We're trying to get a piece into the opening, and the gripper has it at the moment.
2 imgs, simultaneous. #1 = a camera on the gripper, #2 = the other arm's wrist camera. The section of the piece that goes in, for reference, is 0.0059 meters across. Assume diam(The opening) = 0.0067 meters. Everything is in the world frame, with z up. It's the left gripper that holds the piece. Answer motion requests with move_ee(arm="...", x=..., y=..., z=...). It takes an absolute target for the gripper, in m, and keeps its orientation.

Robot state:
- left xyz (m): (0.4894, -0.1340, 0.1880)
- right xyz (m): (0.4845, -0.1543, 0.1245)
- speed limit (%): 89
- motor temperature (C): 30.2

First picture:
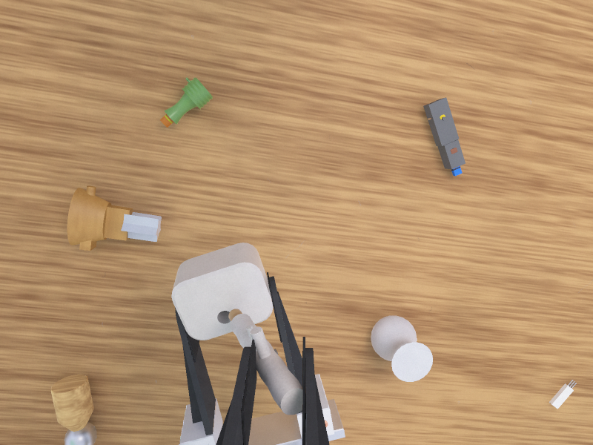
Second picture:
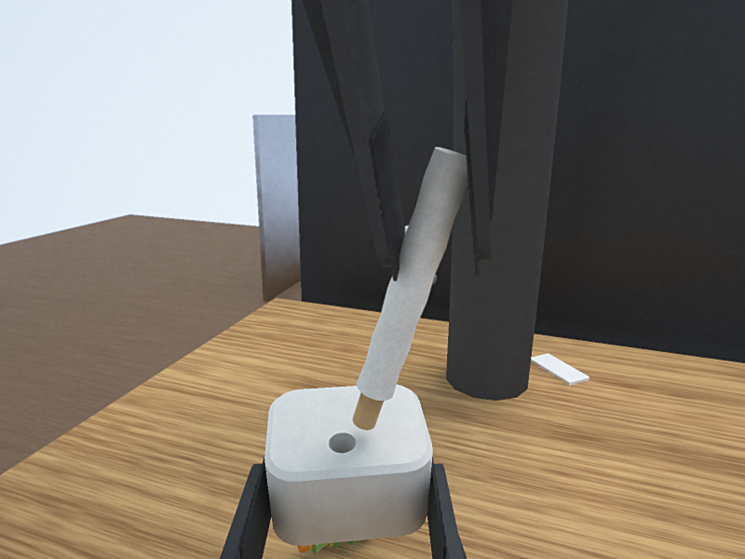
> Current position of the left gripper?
(0.4894, -0.1340, 0.1880)
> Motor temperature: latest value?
30.2 C
